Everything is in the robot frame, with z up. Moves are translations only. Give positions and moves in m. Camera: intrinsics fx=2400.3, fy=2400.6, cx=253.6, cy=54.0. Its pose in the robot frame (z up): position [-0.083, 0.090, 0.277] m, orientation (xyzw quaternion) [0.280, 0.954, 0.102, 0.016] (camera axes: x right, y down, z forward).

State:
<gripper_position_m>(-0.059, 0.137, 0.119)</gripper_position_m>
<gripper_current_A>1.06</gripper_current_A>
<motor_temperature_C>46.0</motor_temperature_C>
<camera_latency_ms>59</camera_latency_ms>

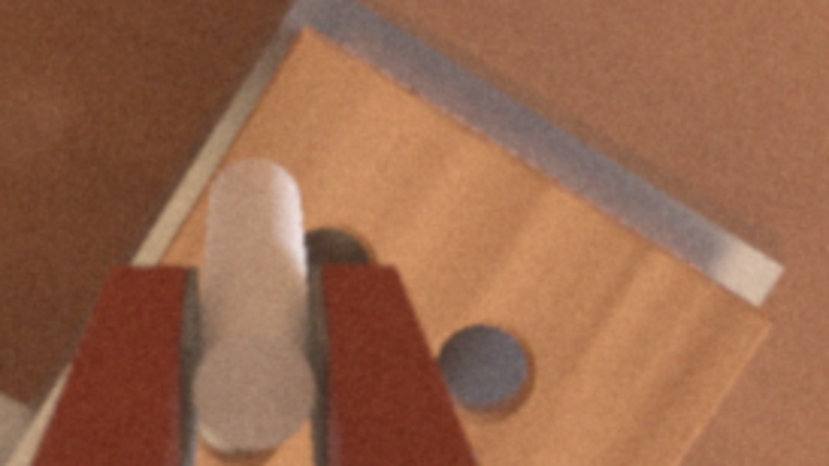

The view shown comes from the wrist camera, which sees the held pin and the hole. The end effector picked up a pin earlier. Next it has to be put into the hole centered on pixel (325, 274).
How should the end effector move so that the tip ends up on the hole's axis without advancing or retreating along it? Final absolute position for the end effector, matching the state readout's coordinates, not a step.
(-0.060, 0.146, 0.120)

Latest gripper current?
1.06 A
